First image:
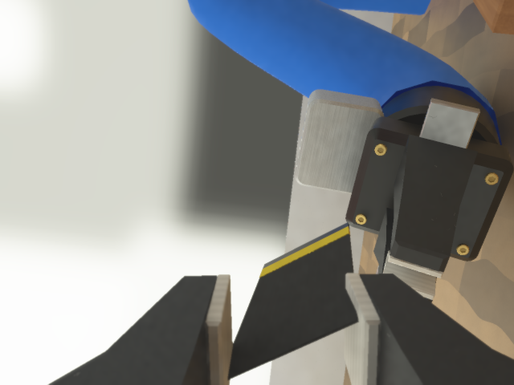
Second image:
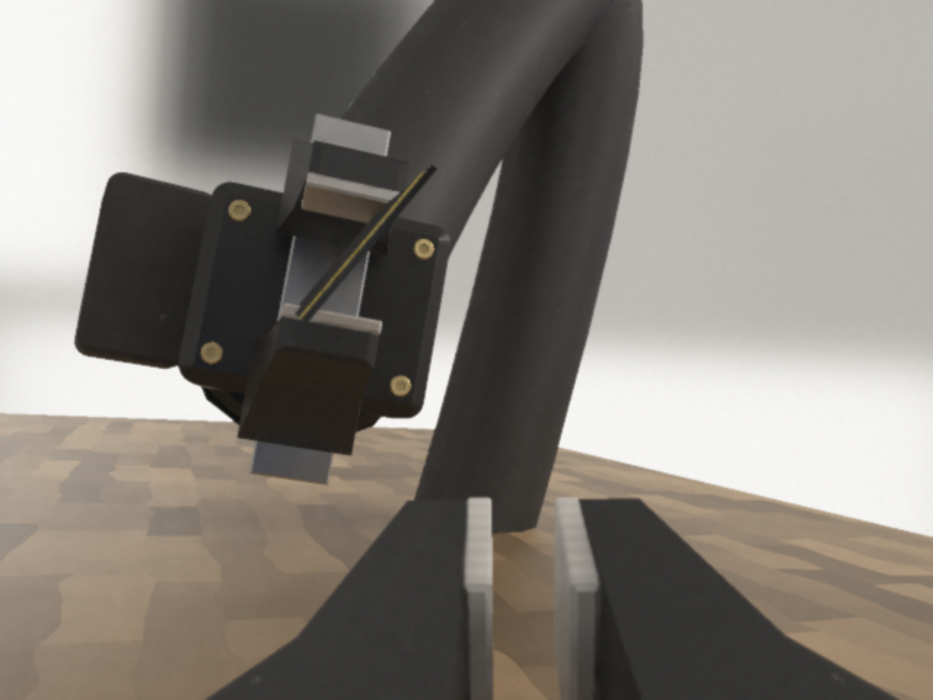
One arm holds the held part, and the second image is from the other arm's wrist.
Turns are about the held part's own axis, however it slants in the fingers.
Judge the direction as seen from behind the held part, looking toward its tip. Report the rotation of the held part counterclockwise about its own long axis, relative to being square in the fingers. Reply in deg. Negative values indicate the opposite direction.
+29
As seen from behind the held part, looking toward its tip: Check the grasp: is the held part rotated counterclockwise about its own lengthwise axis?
Yes
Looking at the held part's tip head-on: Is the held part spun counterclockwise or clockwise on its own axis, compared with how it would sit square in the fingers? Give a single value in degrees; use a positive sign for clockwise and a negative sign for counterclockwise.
+29
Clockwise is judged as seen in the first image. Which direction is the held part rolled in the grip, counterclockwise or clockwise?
Counterclockwise
